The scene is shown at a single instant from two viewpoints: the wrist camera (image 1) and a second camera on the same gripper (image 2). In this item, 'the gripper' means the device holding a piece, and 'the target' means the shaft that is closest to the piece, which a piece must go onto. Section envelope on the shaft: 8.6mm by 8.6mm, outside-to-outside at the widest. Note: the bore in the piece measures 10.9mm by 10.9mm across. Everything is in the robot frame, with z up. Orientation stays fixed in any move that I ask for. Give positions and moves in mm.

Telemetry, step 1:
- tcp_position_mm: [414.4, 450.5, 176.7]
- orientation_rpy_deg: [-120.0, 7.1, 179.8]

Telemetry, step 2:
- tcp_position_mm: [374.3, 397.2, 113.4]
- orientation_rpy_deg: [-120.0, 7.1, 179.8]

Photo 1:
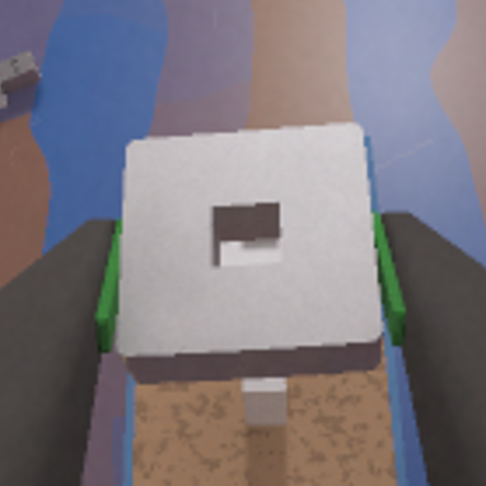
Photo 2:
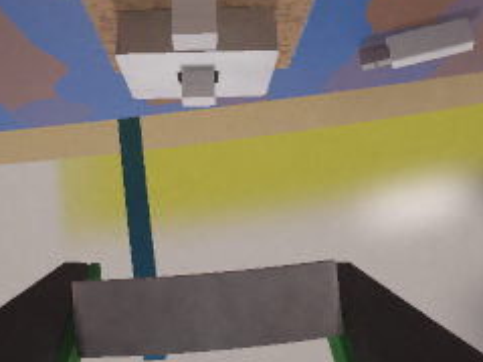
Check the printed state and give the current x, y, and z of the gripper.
[374.3, 397.2, 113.4]

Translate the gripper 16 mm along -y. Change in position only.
[0.0, -16.0, 0.0]
